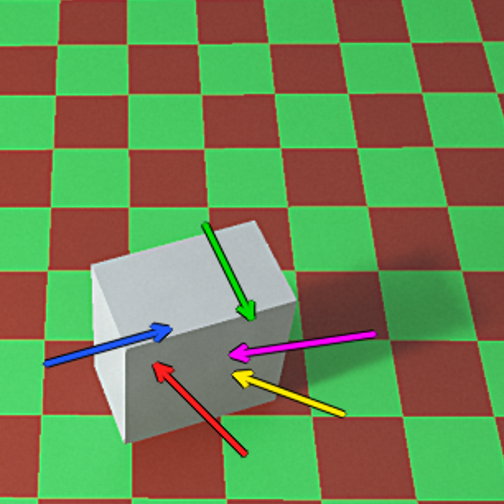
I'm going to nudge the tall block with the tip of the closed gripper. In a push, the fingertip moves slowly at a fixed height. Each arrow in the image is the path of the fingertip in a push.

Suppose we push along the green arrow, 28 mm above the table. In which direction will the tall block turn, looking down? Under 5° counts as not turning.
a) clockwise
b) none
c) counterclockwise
a
